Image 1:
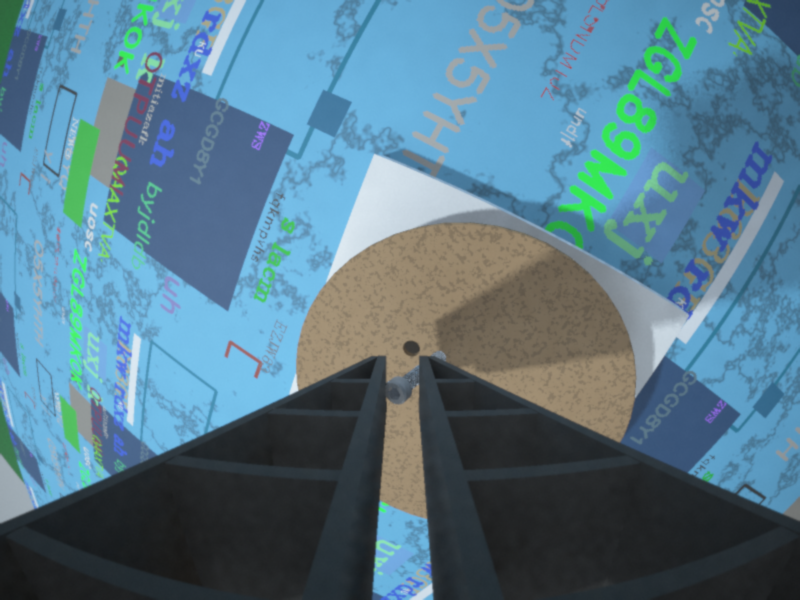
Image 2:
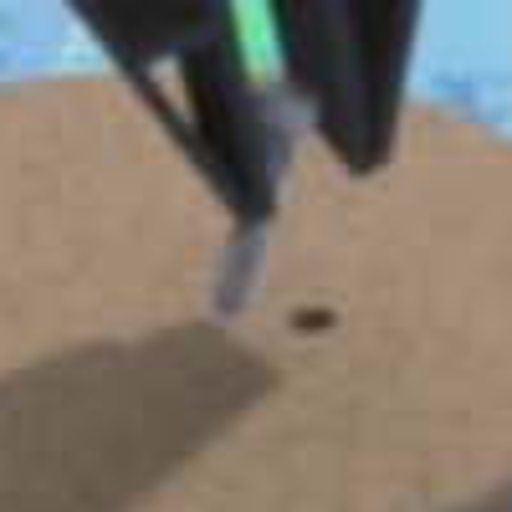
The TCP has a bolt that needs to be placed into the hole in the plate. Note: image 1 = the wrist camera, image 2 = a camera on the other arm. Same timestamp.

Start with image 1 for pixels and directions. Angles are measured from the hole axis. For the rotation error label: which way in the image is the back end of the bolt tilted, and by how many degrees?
Left, 18°
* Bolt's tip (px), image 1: (440, 357)
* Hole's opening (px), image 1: (411, 348)
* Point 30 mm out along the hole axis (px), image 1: (382, 402)
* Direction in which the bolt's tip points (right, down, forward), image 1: [0.53, -0.28, 0.80]
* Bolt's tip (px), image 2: (226, 310)
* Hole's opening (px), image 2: (311, 319)
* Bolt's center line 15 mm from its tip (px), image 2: (267, 169)
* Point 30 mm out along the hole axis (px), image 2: (302, 39)
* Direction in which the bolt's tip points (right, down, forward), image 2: [-0.27, 0.91, 0.32]
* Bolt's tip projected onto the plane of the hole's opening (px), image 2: (228, 337)
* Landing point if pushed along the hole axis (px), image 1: (441, 352)
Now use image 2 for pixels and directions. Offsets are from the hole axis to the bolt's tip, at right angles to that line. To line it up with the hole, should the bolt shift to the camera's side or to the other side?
the other side
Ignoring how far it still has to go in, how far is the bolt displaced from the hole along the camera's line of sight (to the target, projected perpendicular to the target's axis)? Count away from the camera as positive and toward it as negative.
-3 mm
